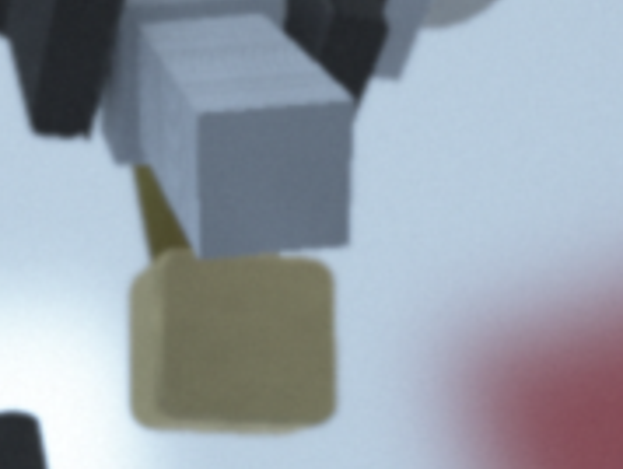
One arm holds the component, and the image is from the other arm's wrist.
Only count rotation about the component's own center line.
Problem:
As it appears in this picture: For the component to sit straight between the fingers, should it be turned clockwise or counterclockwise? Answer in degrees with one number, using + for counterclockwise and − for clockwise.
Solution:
-12
